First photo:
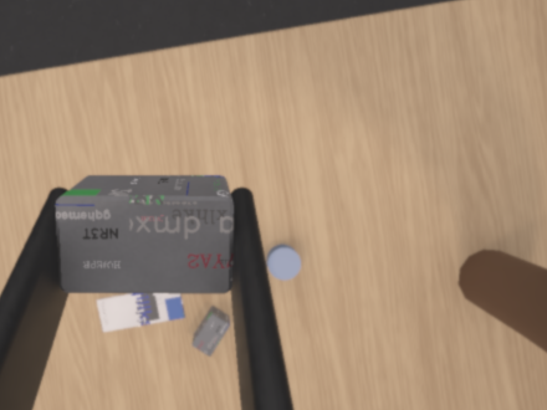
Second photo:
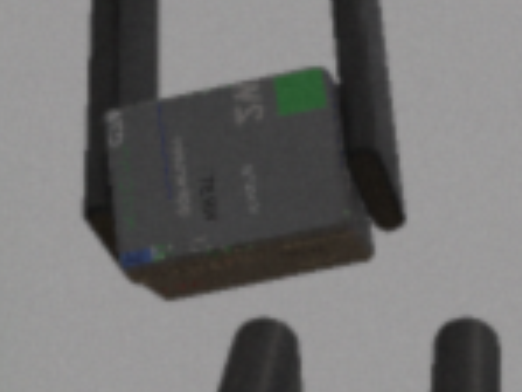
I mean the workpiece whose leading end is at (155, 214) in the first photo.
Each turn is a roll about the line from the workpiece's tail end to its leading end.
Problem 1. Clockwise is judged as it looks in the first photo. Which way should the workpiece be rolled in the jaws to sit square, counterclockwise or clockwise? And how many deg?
0°
